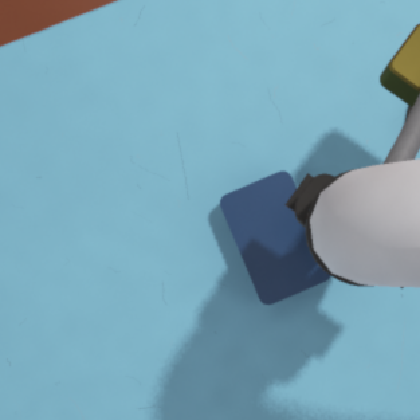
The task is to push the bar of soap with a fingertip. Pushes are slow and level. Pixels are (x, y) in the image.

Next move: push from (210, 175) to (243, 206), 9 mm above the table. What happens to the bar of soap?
It slides along with almost no turn.
